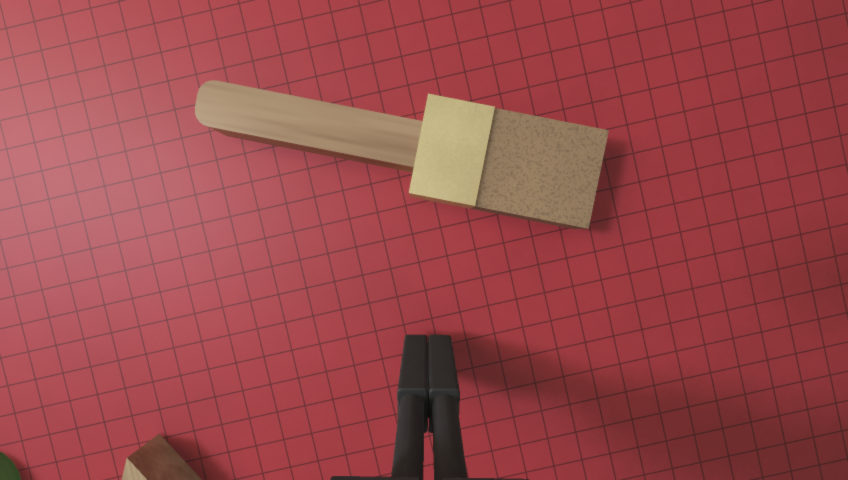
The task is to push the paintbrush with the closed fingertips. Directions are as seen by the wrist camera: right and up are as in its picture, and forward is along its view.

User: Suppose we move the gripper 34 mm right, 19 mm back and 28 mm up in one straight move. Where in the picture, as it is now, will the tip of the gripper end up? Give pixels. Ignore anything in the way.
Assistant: (525, 292)

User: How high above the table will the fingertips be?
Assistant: 24 mm

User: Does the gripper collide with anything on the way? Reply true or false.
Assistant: false
